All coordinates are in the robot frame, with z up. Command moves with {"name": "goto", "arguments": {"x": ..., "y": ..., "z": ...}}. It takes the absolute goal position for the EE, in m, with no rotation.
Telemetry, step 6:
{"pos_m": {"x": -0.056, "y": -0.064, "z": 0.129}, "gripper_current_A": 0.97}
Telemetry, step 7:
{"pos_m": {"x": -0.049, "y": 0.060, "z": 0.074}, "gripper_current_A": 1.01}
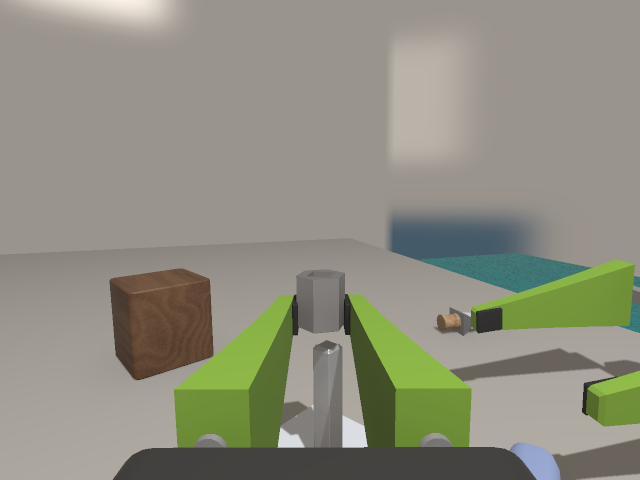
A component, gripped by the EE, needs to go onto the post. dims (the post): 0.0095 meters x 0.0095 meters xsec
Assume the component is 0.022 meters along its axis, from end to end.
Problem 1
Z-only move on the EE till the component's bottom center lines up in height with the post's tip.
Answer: {"name": "goto", "arguments": {"x": -0.049, "y": 0.060, "z": 0.065}}
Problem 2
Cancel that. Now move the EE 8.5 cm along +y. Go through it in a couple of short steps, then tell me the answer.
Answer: Now at {"x": -0.049, "y": 0.060, "z": 0.074}
Move by {"x": 0.000, "y": 0.085, "z": 0.000}
x: -0.049 + 0.000 = -0.049
y: 0.060 + 0.085 = 0.145
z: 0.074 + 0.000 = 0.074
Final answer: {"name": "goto", "arguments": {"x": -0.049, "y": 0.145, "z": 0.074}}
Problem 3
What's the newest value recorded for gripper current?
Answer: 1.01 A
